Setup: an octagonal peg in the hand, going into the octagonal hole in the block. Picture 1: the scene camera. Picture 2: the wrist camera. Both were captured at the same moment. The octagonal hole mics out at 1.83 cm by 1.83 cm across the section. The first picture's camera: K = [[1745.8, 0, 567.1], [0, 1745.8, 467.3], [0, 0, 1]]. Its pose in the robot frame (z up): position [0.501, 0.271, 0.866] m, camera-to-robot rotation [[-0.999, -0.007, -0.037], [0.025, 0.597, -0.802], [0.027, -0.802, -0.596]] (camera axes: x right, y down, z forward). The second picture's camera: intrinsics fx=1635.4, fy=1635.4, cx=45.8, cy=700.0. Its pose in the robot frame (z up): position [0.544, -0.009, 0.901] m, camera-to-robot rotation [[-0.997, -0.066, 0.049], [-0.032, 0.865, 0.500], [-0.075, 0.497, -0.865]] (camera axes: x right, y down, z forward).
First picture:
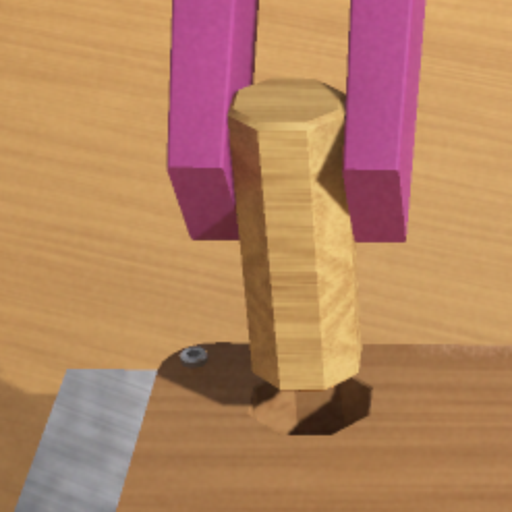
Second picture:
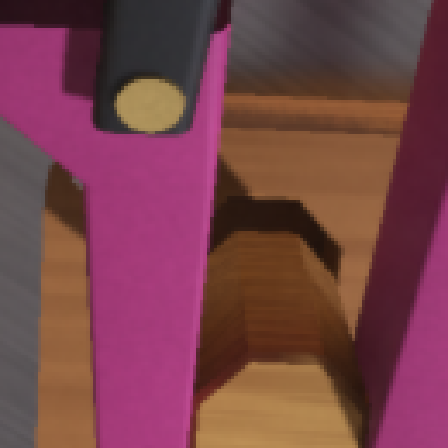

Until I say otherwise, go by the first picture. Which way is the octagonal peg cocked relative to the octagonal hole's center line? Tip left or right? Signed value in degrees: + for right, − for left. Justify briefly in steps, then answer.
Tip at x=307, y=364
30 mm back along its center line: x=294, y=191
If it were straight, that would be at x=295, y=191
The difference has a component of 0.3 px left
At about 6.98 px/mm, that's 0.3 / 6.98 = 0.0 mm
Its rear end leans asin(0.0 / 30) = 0° that way
Answer: 0
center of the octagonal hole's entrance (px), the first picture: x=311, y=400
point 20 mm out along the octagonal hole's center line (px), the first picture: x=303, y=291
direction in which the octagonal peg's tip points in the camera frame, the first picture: [-0.03, 0.80, 0.60]
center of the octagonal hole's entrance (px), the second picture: x=257, y=277
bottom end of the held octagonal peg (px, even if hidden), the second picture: x=259, y=302
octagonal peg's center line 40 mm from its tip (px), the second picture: x=275, y=425
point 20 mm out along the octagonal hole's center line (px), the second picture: x=264, y=329
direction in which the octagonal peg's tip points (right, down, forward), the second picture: [0.08, -0.50, 0.86]
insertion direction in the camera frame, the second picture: [0.08, -0.50, 0.86]
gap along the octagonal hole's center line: 7.2 mm
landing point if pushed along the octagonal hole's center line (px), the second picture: x=257, y=284
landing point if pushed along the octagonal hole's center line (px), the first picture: x=310, y=403
